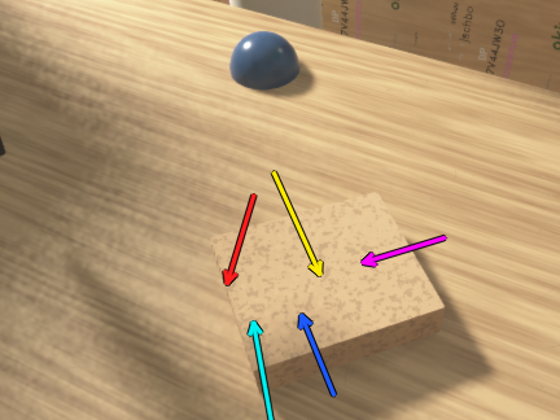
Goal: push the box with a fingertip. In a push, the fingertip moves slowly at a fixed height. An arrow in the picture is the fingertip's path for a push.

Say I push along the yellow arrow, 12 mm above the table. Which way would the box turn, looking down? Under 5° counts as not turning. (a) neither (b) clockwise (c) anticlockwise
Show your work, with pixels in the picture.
The push goes from [274, 172] to [319, 273].
In the picture, it goes mostly down.
The center of mass is at [323, 284].
The push's line passes through the center of mass.
Pushing down, through the center of mass, slides it with almost no turn.
Answer: a
